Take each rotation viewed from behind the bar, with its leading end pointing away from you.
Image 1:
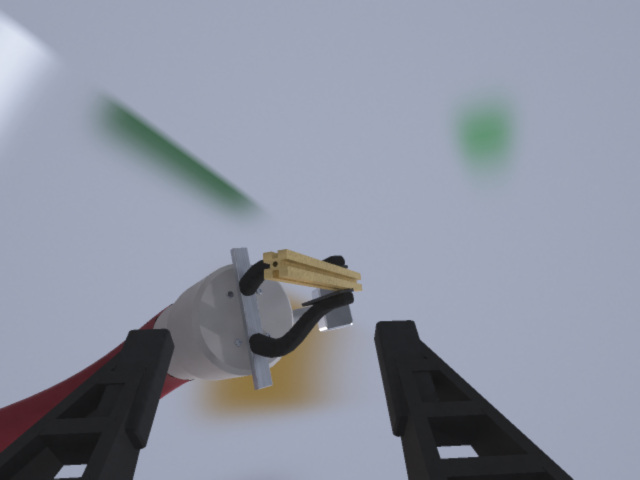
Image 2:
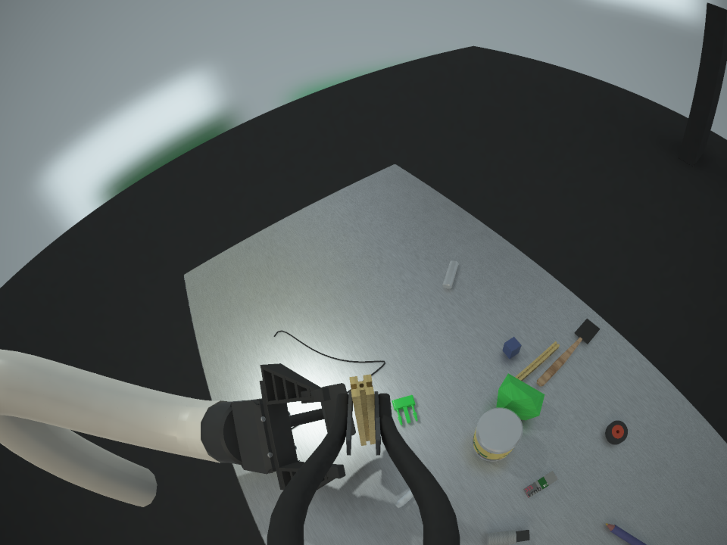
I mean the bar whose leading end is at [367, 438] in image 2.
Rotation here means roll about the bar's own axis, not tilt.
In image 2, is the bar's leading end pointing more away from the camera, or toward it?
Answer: Away
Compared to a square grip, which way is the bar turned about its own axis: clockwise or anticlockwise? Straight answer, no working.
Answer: Anticlockwise
